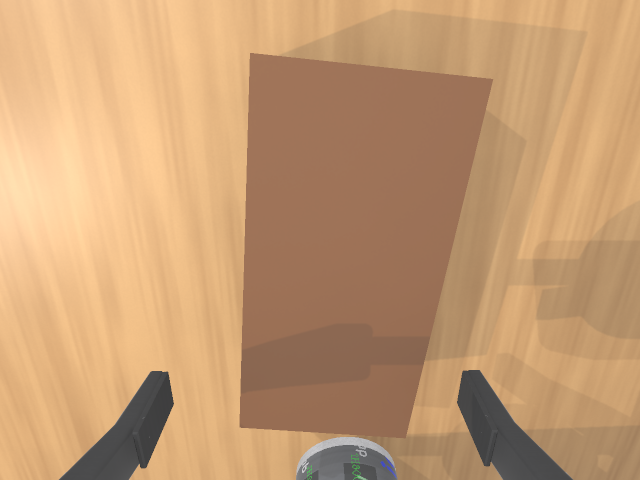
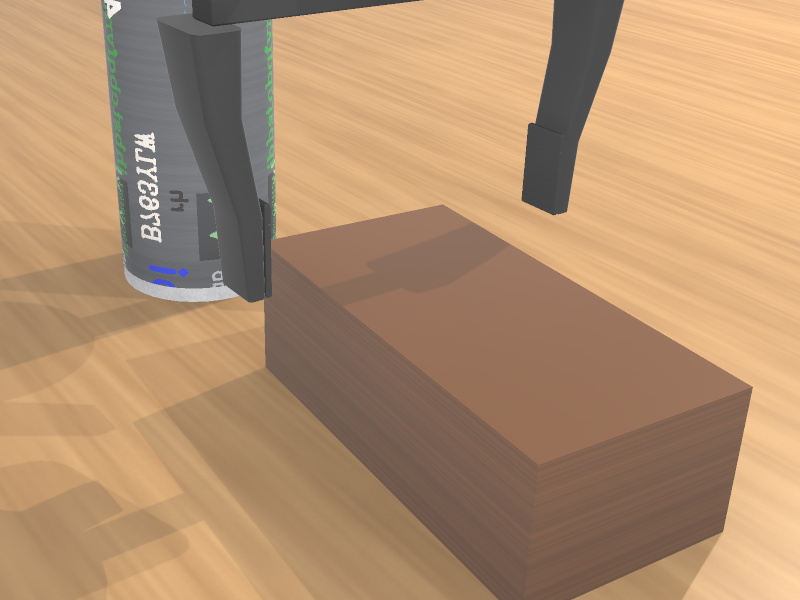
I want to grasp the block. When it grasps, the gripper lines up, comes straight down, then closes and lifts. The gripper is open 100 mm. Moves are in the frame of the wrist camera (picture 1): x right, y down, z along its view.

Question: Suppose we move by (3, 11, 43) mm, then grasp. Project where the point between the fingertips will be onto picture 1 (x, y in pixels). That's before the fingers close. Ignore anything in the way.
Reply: (322, 376)

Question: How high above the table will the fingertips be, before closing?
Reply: 6 mm

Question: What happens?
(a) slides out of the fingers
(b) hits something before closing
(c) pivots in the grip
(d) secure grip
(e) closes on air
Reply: a
